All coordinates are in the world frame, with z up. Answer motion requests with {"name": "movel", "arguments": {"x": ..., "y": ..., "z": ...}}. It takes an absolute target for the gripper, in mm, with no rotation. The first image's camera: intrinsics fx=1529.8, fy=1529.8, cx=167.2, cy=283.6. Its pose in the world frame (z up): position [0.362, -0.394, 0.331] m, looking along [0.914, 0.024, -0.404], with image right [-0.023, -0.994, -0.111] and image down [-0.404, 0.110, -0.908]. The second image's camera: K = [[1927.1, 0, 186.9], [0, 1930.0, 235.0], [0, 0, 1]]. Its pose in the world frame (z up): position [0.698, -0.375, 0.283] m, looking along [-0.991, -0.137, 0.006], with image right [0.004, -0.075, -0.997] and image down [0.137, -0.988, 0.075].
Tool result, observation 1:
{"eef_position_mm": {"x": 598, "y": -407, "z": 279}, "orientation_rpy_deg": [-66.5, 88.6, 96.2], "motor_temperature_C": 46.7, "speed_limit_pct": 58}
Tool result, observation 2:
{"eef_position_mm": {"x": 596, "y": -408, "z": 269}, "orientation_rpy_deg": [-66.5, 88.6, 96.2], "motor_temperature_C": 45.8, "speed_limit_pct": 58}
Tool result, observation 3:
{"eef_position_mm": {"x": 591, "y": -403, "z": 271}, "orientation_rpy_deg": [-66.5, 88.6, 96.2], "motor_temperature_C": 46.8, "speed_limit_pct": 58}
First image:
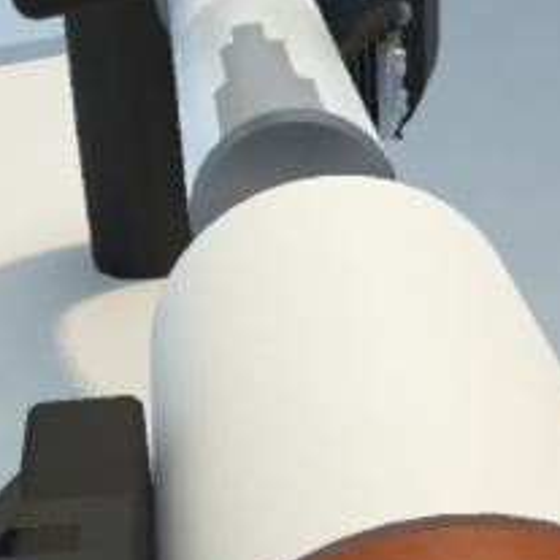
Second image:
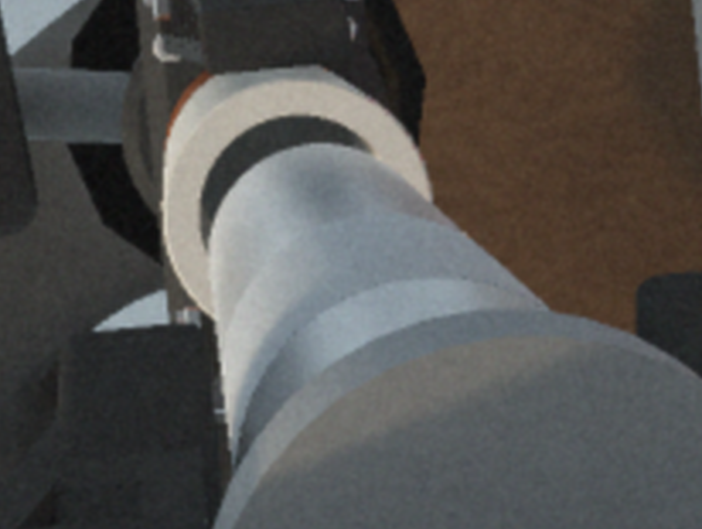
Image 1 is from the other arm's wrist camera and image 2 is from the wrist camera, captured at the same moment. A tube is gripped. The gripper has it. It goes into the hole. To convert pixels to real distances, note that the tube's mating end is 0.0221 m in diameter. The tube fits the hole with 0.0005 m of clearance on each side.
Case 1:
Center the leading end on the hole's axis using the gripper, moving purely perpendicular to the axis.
{"name": "movel", "arguments": {"x": 591, "y": -403, "z": 271}}
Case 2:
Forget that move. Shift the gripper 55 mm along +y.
{"name": "movel", "arguments": {"x": 591, "y": -348, "z": 271}}
